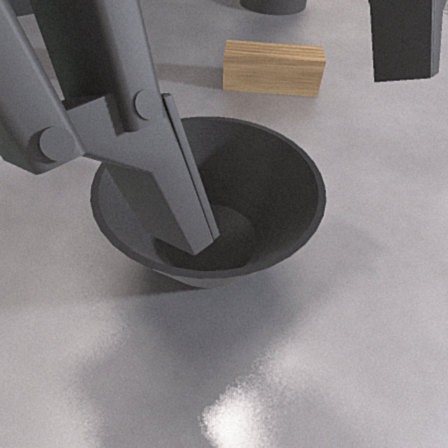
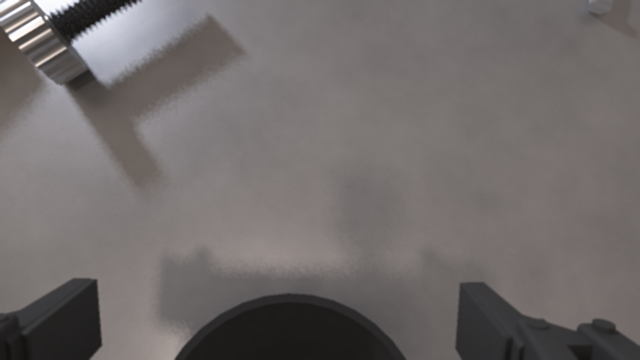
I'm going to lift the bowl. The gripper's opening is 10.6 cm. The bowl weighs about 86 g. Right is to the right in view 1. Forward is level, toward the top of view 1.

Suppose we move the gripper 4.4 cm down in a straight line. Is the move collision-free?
Yes
